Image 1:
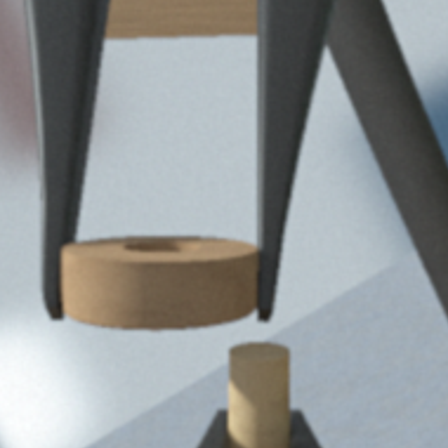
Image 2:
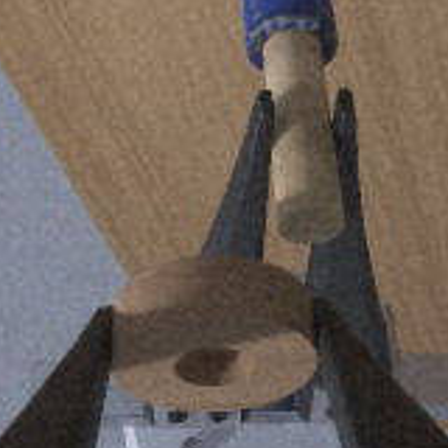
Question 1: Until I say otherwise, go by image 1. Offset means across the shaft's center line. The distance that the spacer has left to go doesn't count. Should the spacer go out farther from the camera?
Yes

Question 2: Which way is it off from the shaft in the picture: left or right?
Left

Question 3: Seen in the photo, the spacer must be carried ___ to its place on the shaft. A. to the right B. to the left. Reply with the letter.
A

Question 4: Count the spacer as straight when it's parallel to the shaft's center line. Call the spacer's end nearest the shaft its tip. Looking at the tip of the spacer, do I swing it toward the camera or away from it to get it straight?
Away

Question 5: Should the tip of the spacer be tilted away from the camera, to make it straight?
Yes

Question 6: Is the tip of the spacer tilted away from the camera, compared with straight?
No
